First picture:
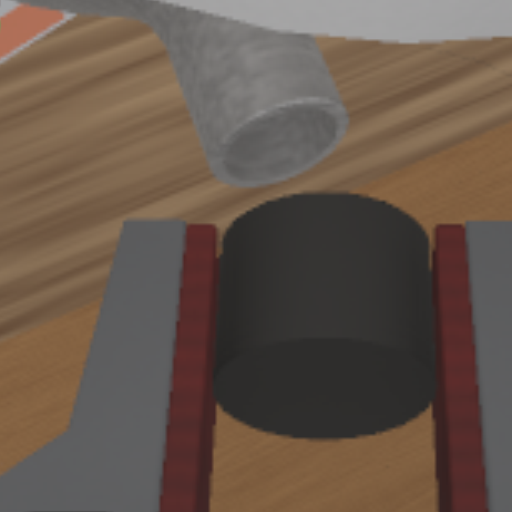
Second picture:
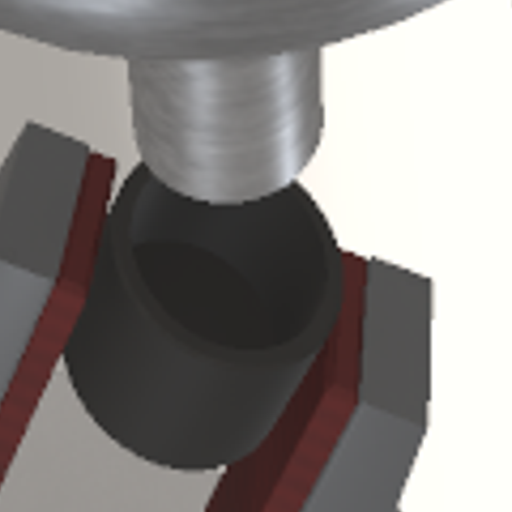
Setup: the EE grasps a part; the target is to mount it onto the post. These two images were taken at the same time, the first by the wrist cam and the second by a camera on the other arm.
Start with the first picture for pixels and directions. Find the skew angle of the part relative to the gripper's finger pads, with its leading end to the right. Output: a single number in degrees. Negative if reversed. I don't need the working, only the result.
0
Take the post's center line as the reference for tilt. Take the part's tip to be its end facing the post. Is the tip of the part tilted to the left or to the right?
The tip is tilted to the right.
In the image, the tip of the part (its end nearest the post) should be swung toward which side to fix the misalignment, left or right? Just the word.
left
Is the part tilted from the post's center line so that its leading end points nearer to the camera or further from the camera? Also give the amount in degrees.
7 degrees further
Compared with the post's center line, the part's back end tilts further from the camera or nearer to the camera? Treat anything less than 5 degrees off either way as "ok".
nearer
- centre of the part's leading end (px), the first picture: (325, 246)
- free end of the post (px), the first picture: (281, 145)
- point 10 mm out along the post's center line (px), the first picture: (320, 243)
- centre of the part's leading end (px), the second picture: (230, 248)
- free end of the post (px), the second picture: (228, 120)
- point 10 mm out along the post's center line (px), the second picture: (234, 214)
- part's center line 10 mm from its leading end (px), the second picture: (185, 329)
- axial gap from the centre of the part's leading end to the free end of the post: 11.3 mm
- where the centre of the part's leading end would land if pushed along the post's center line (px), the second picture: (223, 142)
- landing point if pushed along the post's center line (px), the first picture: (280, 135)
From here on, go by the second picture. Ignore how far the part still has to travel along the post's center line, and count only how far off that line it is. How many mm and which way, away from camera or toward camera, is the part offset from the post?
1.7 mm toward the camera.
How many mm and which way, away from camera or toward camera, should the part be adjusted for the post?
1.7 mm away from the camera.
